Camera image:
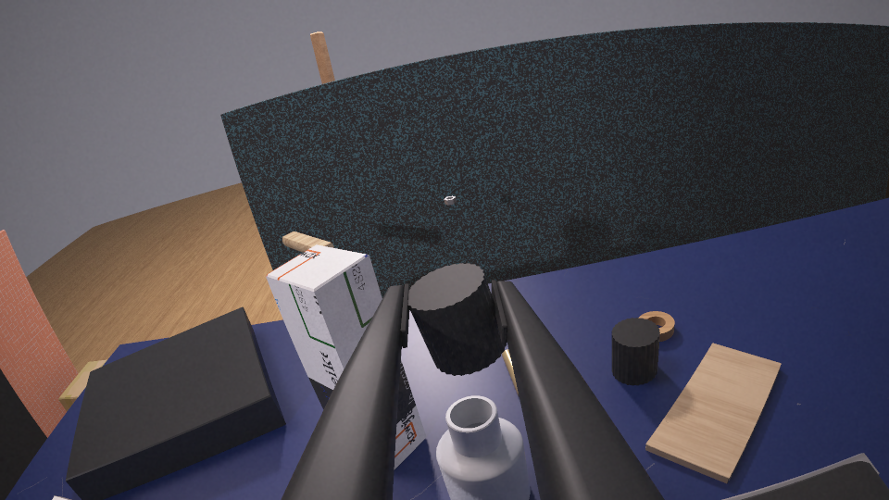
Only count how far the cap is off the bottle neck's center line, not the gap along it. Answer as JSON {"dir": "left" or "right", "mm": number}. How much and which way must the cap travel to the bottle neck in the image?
{"dir": "left", "mm": 3.8}

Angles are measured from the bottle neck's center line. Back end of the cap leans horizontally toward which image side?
Left
